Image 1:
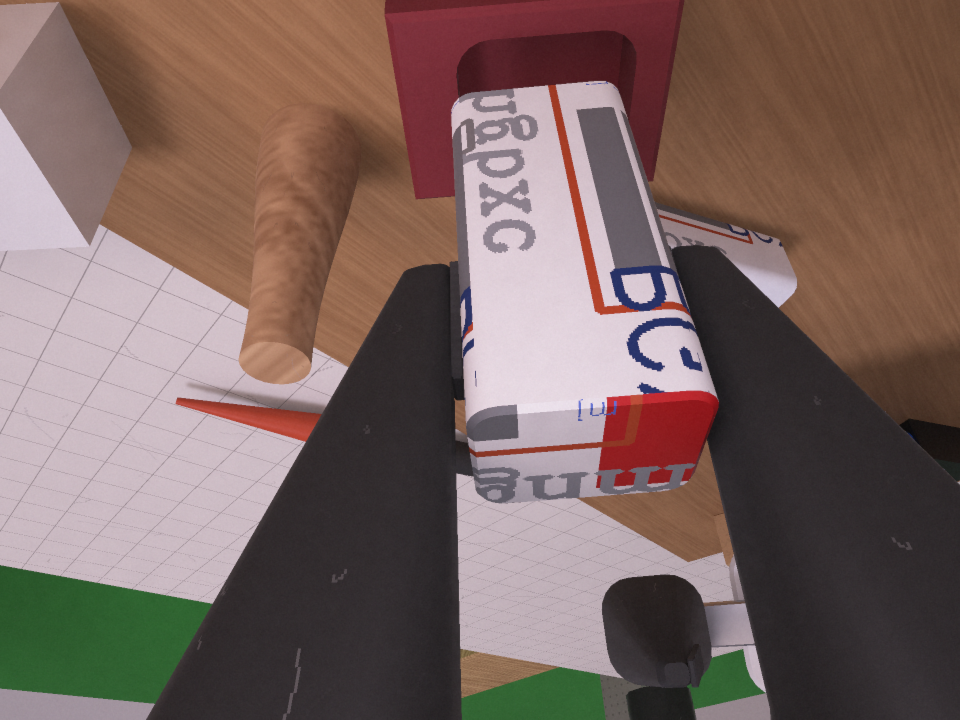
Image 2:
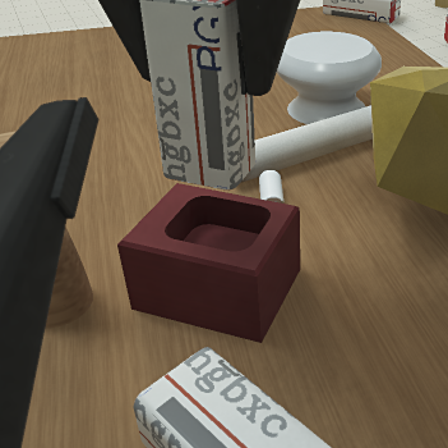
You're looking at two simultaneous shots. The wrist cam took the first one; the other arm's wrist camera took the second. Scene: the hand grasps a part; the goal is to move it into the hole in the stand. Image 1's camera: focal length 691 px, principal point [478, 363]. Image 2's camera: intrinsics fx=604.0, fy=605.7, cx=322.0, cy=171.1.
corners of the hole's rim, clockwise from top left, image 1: [453, 42], [641, 27], [624, 158], [465, 170]
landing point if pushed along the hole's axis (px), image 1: [526, 84]
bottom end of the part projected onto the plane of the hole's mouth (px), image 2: [215, 212]
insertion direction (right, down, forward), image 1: [-0.04, -0.80, 0.60]
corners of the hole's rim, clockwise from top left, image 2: [195, 193], [276, 209], [245, 254], [157, 235]
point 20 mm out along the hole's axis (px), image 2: [213, 170]
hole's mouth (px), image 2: [218, 221]
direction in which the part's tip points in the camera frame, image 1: [-0.05, -0.79, 0.61]
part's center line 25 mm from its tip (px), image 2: [204, 98]

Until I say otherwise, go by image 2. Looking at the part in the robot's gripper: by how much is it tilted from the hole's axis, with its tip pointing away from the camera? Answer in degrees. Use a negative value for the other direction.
0
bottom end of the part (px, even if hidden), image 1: [535, 143]
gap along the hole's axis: 17 mm

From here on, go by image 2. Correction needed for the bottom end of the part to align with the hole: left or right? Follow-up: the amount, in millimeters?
right, 1 mm

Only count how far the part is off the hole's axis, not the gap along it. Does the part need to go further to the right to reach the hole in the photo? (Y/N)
Y
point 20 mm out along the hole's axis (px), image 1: [558, 176]

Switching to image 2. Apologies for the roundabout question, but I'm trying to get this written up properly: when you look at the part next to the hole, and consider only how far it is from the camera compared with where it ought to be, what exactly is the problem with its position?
It's too far from the camera

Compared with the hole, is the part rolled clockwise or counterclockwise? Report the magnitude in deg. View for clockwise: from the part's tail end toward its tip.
0 degrees
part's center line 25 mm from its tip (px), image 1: [553, 252]
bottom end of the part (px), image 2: [210, 169]

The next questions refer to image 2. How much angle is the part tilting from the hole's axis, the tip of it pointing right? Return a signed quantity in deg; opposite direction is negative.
-1
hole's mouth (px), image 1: [545, 105]
